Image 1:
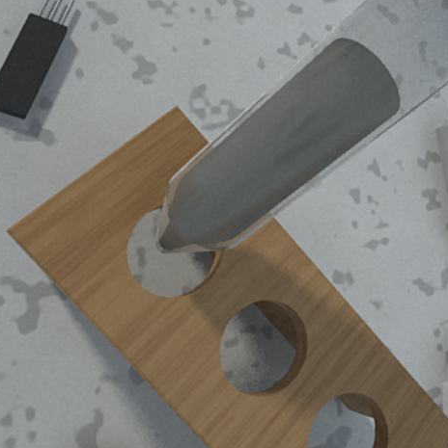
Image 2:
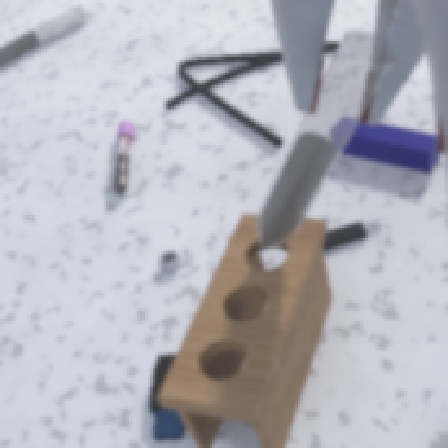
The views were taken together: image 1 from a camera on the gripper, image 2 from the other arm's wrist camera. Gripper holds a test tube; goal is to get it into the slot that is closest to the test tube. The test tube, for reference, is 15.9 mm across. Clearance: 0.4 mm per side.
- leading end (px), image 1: [165, 243]
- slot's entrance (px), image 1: [176, 249]
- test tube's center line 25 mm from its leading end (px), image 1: [246, 175]
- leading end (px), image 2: [265, 246]
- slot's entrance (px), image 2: [266, 253]
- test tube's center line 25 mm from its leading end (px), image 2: [286, 203]
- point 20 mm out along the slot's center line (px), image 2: [255, 213]
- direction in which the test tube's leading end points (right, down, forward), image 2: [-0.42, 0.55, 0.72]
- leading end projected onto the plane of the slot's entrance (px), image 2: [265, 248]
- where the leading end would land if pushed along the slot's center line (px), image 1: [164, 244]
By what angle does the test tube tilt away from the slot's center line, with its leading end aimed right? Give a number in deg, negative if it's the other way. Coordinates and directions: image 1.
-18
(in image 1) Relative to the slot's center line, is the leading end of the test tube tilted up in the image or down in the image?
down
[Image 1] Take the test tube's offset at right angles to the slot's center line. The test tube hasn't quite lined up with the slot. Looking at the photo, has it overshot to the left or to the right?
It has overshot to the left.
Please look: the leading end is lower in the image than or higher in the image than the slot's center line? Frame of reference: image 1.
higher
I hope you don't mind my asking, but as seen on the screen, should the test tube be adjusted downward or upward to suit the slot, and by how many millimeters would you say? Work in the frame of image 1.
Downward, 1 mm
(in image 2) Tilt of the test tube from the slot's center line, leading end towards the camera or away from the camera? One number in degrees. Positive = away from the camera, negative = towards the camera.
13
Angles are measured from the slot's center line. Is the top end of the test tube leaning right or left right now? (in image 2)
Right
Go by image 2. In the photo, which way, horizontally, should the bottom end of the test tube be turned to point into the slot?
Right
